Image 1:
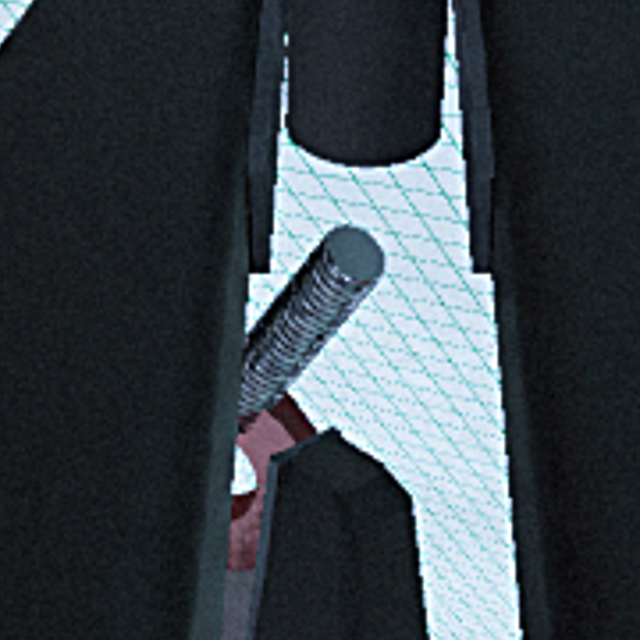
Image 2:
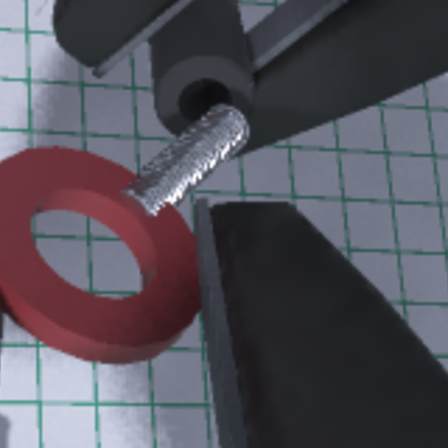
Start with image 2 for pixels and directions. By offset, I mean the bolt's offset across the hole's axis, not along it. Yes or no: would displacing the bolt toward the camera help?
No
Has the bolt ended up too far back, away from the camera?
No
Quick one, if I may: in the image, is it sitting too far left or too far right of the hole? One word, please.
right
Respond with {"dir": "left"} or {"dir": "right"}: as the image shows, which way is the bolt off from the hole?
{"dir": "right"}
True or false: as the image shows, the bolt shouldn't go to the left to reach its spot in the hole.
False
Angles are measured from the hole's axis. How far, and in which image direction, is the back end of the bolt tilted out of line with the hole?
30° to the left
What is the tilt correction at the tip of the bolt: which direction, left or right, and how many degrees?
Left, 30°
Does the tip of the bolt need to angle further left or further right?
Further left
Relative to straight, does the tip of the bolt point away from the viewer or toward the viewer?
away
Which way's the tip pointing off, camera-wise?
Away from the camera.
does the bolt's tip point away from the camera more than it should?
yes
